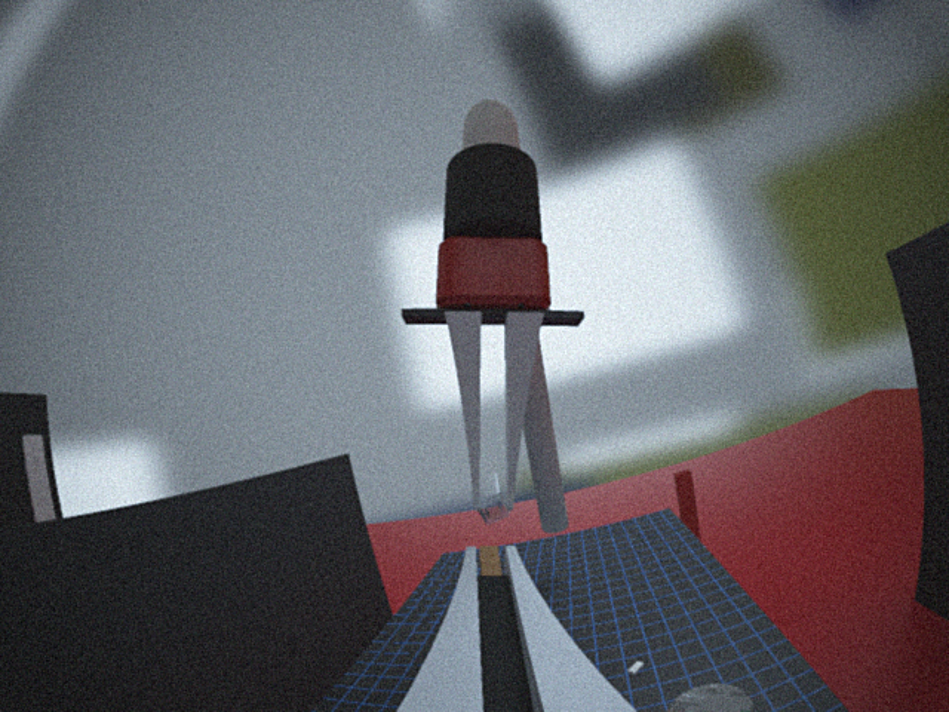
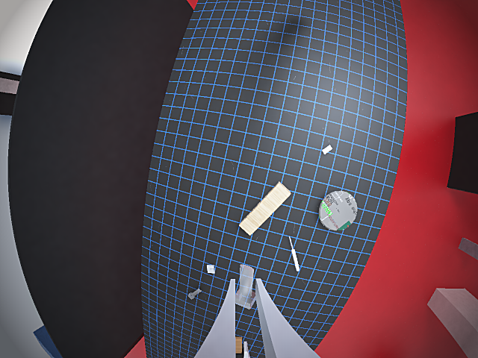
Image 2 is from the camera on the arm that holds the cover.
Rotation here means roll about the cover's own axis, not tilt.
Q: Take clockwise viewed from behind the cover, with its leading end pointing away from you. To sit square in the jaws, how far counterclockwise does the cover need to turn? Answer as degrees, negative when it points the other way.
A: 28
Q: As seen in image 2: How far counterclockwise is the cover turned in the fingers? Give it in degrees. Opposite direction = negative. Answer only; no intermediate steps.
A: -28
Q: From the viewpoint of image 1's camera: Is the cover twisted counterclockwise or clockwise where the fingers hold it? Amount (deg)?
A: Counterclockwise, 28°
